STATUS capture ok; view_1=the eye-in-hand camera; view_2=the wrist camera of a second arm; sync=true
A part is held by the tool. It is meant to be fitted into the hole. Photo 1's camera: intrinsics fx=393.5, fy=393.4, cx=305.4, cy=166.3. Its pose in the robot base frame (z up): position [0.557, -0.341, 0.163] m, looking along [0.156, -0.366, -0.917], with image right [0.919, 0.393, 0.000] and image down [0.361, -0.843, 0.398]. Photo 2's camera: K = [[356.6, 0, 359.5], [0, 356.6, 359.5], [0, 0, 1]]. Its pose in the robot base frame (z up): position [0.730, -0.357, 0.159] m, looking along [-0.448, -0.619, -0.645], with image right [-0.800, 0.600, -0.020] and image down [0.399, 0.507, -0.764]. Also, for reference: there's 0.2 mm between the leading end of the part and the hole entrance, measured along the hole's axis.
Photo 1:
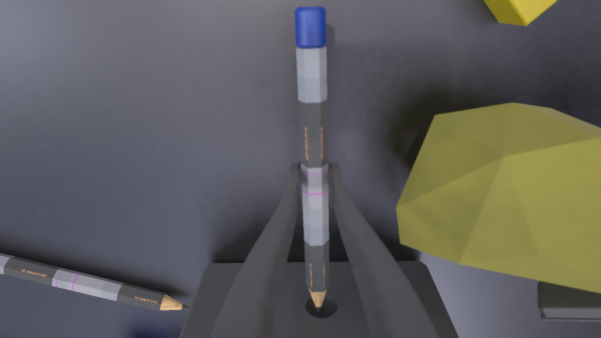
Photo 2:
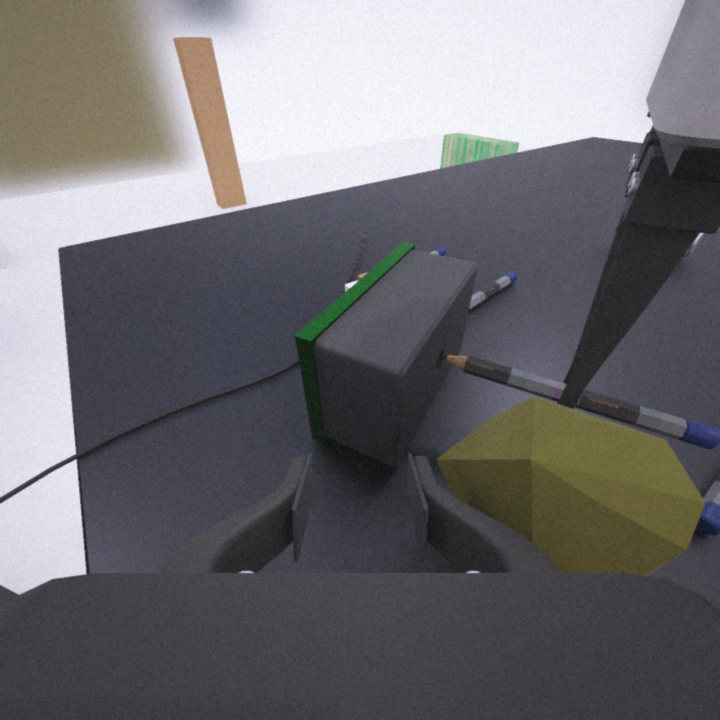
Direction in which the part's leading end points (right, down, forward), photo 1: [0.03, 0.92, 0.39]
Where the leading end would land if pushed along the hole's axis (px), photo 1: (318, 311)
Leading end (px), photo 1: (318, 311)

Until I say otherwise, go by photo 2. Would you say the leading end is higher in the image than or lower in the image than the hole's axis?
Higher

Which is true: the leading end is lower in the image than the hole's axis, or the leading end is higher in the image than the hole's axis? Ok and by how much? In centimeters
0.32 cm higher
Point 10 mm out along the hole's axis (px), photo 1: (321, 287)
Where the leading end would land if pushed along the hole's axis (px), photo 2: (440, 356)
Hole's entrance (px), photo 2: (439, 361)
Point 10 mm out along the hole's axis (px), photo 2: (457, 367)
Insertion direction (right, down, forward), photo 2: [-0.87, -0.30, 0.38]

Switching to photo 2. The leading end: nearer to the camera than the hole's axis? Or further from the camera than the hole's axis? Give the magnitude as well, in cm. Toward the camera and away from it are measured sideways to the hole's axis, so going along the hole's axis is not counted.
0.10 cm nearer
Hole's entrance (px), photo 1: (321, 306)
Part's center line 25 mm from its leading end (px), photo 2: (488, 370)
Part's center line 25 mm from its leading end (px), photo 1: (317, 261)

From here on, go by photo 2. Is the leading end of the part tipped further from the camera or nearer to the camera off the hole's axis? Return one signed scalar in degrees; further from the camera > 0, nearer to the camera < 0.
-1
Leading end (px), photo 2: (441, 356)
